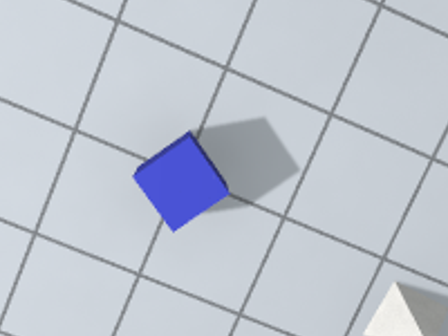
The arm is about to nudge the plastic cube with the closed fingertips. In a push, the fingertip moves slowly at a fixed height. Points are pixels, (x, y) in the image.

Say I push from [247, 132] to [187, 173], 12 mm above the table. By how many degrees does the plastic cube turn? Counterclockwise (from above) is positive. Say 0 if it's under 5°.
0

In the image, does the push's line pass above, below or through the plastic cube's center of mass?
Through it

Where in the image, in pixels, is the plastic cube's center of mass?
[181, 179]

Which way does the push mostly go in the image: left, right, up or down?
left
